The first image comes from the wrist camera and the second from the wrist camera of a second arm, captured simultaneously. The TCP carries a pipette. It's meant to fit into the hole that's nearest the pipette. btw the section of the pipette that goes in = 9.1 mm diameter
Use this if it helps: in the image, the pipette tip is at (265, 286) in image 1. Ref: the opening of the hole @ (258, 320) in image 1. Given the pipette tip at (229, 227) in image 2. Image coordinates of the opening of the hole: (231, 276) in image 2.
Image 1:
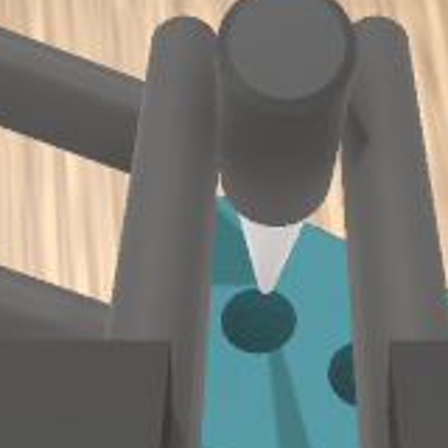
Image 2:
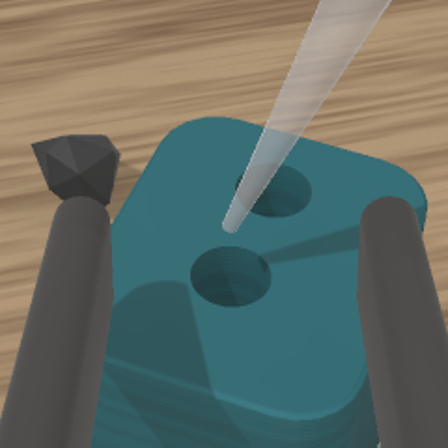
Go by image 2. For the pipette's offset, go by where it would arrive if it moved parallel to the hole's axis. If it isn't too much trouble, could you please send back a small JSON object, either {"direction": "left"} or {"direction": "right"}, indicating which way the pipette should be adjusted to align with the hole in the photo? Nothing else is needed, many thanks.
{"direction": "right"}
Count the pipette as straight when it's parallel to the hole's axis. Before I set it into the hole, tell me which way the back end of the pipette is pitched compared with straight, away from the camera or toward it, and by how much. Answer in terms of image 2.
Away from the camera by 6°
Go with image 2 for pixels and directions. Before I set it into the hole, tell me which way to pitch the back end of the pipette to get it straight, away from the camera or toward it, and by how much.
Toward the camera by 6°
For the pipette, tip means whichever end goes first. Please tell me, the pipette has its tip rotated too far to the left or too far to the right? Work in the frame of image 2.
Too far to the left.
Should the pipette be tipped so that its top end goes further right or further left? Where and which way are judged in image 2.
left
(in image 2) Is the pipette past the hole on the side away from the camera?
Yes
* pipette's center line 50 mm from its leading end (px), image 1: (274, 184)
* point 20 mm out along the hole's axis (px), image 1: (257, 234)
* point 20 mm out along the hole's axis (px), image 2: (239, 157)
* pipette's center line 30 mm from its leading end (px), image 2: (337, 30)
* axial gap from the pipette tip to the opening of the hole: 7.5 mm
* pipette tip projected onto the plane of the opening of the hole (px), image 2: (226, 270)
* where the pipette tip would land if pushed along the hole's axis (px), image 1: (266, 317)
